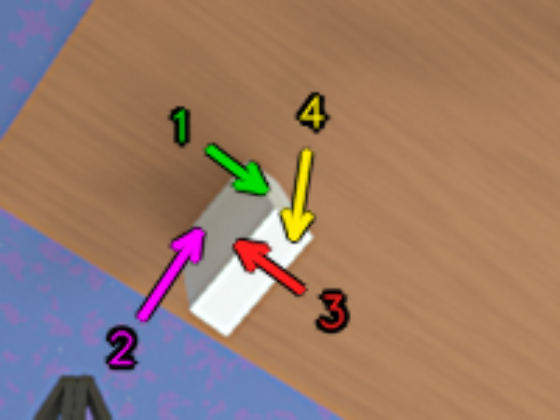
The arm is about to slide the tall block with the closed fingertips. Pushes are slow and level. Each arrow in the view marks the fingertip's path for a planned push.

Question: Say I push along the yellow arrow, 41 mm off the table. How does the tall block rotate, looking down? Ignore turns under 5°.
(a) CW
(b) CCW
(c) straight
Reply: a
